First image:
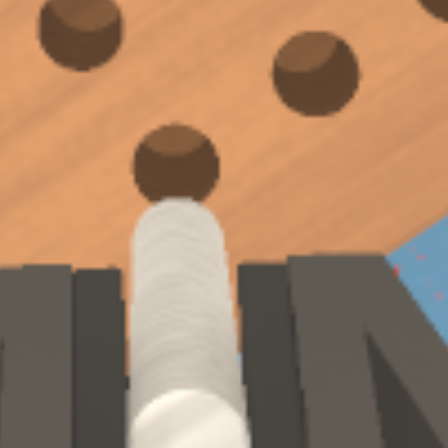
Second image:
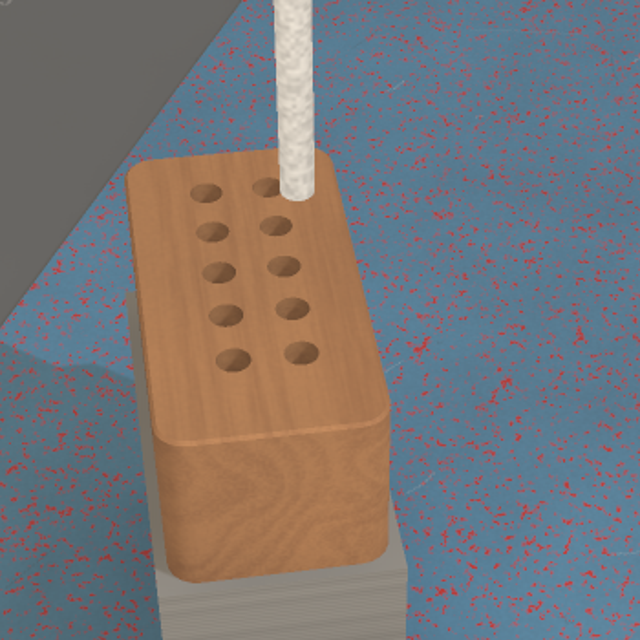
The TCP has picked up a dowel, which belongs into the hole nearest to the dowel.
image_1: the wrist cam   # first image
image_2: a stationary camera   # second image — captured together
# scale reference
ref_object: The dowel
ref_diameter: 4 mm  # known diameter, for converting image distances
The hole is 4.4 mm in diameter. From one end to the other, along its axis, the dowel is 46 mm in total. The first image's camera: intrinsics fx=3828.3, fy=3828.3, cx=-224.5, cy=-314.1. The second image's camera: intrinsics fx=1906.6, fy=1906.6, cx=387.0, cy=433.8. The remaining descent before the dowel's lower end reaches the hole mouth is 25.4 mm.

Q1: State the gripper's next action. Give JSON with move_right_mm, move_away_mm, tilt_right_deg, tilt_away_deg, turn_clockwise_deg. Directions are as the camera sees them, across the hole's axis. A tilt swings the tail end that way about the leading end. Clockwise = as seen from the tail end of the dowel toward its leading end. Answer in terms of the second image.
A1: {"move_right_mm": -0.1, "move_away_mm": 0.1, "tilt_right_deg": 0, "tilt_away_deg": 0, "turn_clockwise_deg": 0}
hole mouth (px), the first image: (175, 167)
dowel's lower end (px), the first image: (178, 242)
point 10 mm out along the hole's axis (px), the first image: (177, 193)
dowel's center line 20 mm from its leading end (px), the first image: (182, 318)
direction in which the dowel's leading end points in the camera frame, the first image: [0.10, 0.00, 1.00]
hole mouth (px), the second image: (301, 353)
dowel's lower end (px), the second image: (297, 191)
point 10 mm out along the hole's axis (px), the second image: (299, 292)
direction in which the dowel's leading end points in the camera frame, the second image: [-0.01, 0.71, 0.71]
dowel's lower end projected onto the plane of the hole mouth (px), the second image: (302, 353)
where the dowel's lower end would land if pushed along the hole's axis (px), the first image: (174, 169)

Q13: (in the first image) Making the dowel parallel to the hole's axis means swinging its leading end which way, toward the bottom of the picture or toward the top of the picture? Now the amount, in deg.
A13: 0°

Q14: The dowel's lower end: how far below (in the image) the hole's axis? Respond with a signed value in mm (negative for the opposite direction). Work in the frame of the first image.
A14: 0.1

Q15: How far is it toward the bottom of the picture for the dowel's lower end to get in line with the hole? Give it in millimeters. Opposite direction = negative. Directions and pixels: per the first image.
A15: -0.1
